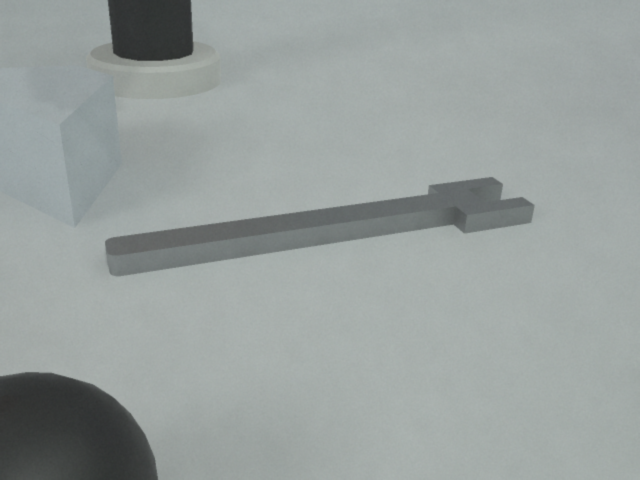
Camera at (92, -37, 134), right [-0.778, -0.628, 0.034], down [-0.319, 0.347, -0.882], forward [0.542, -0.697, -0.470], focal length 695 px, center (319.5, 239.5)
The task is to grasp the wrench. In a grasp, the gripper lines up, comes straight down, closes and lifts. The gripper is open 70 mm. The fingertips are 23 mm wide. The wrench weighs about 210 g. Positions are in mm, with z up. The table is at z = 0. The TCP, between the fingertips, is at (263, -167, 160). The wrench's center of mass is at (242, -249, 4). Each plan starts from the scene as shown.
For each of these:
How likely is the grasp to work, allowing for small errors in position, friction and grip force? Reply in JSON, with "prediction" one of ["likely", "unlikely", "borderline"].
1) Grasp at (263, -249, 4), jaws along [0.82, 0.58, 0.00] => {"prediction": "unlikely"}
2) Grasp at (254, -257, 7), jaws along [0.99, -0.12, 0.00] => {"prediction": "borderline"}
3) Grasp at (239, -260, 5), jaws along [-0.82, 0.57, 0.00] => {"prediction": "likely"}
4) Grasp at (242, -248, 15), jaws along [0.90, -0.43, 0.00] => {"prediction": "unlikely"}
